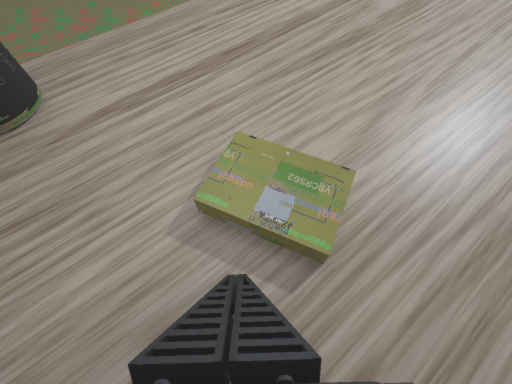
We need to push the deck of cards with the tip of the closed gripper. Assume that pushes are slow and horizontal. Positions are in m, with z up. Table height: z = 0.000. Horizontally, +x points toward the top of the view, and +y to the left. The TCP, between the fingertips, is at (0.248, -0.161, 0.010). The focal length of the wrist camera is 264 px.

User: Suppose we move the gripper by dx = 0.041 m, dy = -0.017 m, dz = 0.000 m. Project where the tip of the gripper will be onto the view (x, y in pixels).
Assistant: (268, 208)

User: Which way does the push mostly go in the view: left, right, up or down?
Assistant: up

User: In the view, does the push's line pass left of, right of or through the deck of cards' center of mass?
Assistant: Through it

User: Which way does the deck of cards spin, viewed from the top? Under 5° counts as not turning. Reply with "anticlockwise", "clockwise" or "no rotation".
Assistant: no rotation
